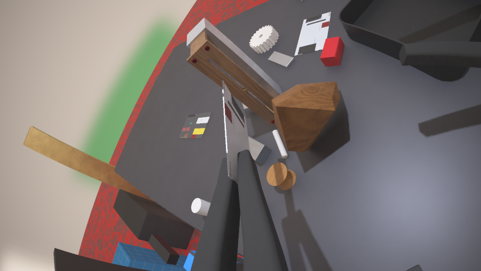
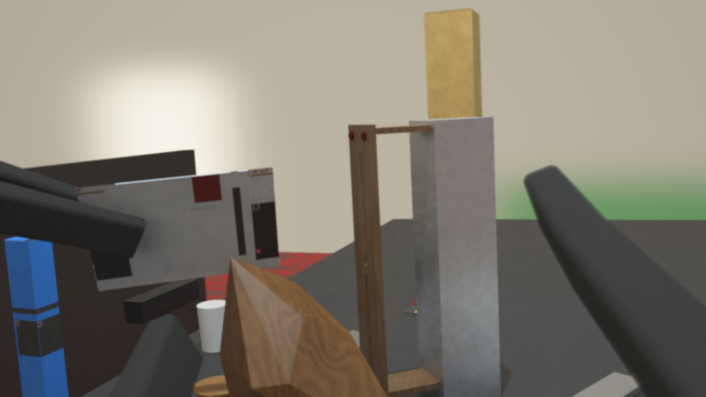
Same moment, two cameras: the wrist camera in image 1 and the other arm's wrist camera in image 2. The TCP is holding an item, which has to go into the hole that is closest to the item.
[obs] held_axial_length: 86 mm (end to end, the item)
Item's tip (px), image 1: (234, 100)
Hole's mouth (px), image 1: (227, 75)
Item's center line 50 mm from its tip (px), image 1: (239, 147)
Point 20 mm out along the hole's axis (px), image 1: (230, 86)
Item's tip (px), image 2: (276, 218)
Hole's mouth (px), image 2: (362, 209)
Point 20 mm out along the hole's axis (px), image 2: (324, 213)
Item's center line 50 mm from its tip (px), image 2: (169, 231)
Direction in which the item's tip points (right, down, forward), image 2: [0.97, -0.11, 0.20]
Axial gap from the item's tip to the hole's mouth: 44 mm
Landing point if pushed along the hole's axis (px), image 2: (363, 210)
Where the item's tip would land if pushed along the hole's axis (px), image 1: (228, 74)
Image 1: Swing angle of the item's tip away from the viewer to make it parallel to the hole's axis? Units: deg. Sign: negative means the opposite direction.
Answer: +6.0
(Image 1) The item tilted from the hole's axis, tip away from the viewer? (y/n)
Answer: No
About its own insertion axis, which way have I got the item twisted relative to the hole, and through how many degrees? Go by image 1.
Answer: Clockwise, through 20.0 degrees.
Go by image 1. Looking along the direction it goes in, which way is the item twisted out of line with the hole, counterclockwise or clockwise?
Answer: It's twisted 20.0° clockwise out of line.
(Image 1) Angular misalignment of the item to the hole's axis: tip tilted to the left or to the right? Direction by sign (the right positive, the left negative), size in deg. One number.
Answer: +5.4
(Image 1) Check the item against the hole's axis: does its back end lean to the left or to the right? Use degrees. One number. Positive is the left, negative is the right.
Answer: +5.4
